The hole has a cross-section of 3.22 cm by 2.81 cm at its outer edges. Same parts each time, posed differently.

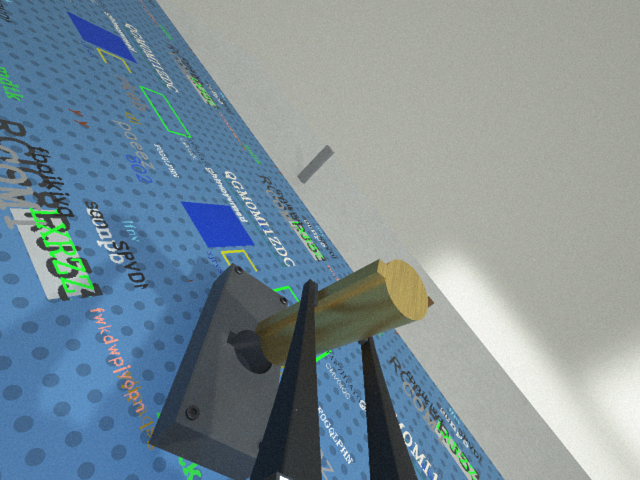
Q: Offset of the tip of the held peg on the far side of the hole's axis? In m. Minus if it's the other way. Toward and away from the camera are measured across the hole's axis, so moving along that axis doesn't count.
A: +0.0032

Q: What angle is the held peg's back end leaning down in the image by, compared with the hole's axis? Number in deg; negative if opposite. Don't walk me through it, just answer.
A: +9

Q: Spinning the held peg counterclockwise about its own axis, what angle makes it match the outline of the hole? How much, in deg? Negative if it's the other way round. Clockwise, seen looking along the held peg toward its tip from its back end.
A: +2

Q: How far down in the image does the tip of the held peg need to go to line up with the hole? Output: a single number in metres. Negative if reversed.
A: -0.0058

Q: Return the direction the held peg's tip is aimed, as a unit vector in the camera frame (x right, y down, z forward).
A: [-0.62, 0.42, 0.66]

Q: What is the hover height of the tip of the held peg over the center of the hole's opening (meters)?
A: 0.0159

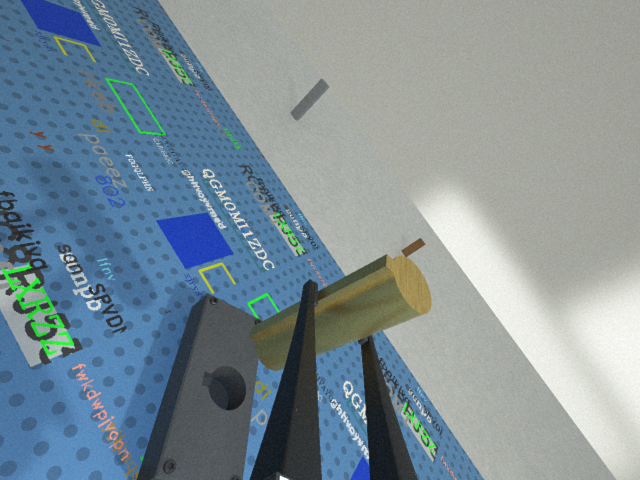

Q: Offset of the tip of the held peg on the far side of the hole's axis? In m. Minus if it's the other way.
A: -0.0049

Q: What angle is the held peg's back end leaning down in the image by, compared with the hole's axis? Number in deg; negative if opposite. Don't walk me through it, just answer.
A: +5

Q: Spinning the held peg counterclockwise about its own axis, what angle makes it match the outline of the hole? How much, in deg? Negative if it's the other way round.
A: +7

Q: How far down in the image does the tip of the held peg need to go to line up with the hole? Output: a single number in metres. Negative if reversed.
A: +0.0055

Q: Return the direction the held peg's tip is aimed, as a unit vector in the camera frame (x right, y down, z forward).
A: [-0.68, 0.45, 0.58]

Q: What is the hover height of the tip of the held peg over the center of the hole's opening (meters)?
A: 0.0569
